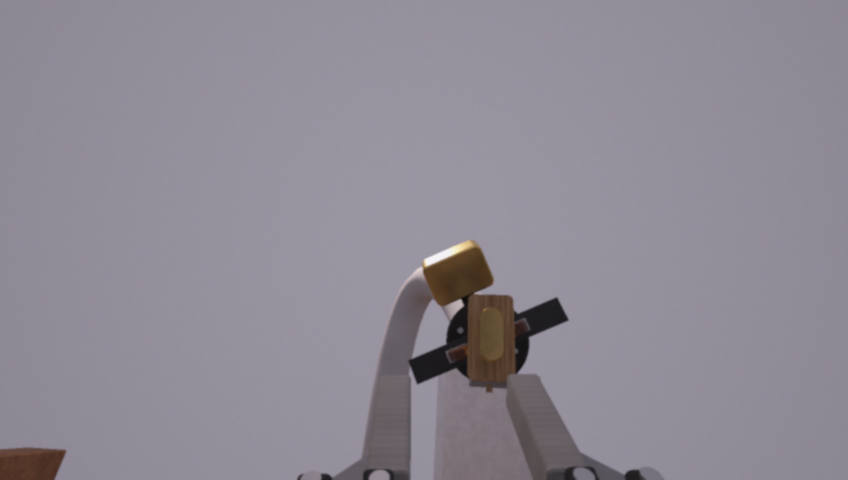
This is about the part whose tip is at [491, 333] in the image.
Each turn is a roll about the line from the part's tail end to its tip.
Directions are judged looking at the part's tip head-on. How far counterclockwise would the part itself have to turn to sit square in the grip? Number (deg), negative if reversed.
+24
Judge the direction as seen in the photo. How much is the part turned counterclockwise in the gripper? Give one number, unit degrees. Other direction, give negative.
-24
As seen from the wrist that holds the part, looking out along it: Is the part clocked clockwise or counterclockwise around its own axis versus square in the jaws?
counterclockwise
